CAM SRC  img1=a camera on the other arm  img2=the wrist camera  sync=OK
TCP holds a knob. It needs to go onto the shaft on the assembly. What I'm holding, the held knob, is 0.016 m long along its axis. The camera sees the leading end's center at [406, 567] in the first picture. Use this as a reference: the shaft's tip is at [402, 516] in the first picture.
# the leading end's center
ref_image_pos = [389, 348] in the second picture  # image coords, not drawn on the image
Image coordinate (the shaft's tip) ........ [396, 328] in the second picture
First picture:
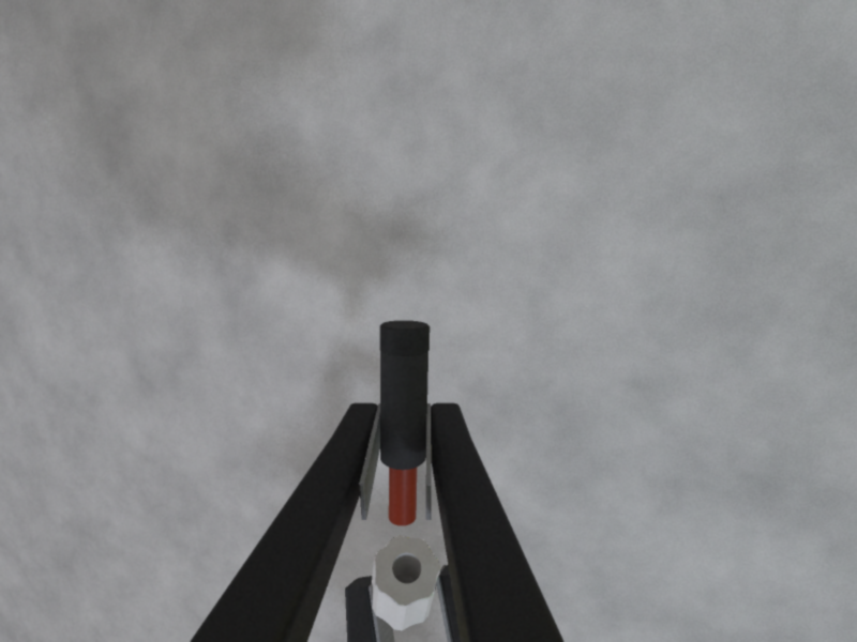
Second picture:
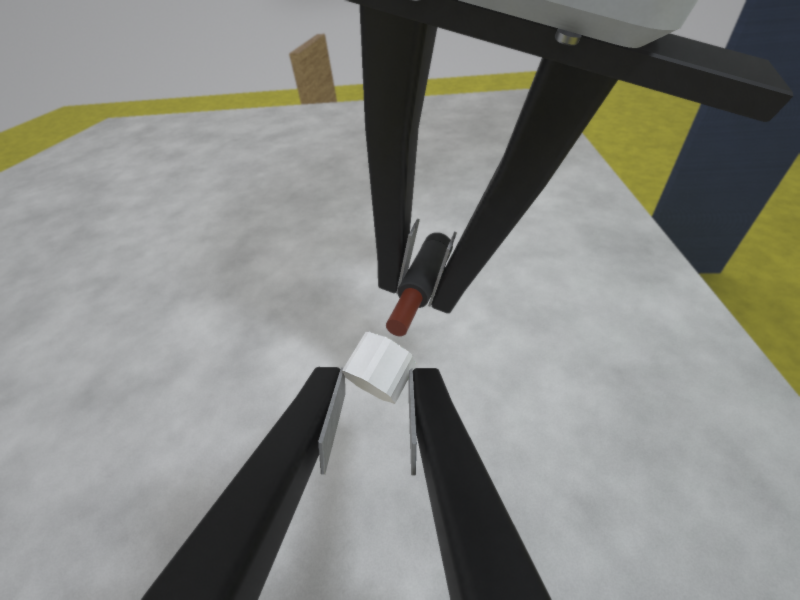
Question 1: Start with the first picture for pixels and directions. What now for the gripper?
Swing the knob's tail end 5 deg to the right and 22 deg nearer to the camera, pivoting on its leading end. Shift the knob 1.6 mm to the left and 5.1 mm further from the camera. Then push it straight on.
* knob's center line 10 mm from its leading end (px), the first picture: [404, 583]
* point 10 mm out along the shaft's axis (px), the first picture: [402, 544]
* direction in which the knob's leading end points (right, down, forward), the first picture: [0.12, -0.85, -0.51]
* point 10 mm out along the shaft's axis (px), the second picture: [386, 346]
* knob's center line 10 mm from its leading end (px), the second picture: [375, 373]
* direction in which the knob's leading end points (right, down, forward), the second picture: [0.47, -0.80, 0.38]
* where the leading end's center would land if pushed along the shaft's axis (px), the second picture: [403, 321]
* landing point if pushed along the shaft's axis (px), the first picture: [407, 527]
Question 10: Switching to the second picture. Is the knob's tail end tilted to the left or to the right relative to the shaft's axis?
left
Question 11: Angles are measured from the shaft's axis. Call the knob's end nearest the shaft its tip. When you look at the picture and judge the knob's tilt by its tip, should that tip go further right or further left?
The tip should go further left.
